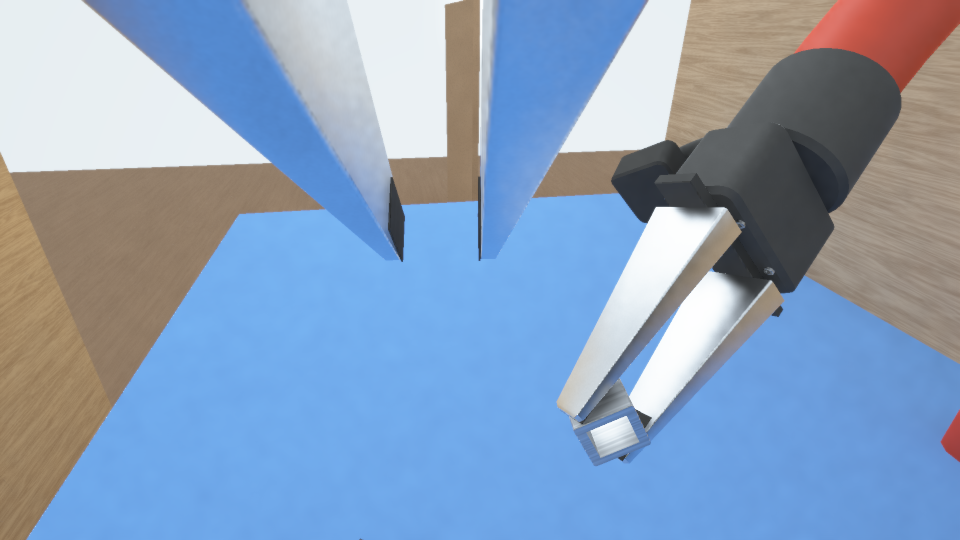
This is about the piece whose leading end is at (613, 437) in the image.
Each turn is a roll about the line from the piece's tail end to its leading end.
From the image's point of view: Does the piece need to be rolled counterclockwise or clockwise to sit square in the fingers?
counterclockwise
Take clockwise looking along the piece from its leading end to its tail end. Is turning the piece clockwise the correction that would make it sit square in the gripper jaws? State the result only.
no
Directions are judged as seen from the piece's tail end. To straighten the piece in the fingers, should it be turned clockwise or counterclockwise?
clockwise
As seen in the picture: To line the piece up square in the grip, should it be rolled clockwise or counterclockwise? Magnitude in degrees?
counterclockwise, 13.5°
